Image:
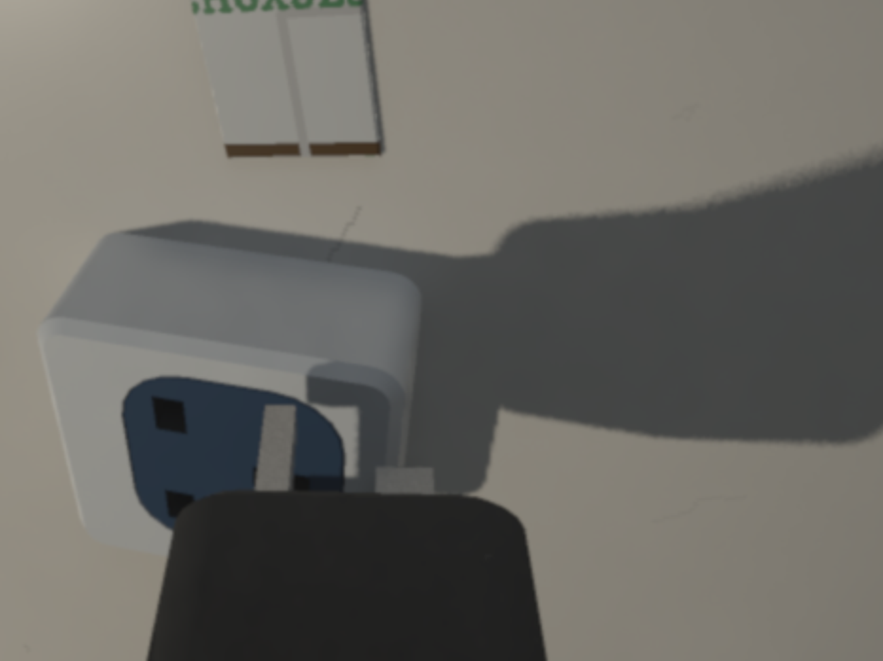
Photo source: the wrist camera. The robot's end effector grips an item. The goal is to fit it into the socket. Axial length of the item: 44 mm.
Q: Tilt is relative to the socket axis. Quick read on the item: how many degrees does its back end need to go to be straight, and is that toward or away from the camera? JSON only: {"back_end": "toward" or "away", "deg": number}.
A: {"back_end": "away", "deg": 2}
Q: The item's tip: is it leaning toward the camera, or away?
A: away
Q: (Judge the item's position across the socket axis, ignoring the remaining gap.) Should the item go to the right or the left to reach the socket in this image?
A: The left
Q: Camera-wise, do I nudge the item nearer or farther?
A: farther
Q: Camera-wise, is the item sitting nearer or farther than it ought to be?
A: nearer
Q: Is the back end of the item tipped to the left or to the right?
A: right
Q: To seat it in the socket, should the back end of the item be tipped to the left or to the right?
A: left
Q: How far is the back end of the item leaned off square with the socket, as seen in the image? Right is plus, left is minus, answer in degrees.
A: 9°
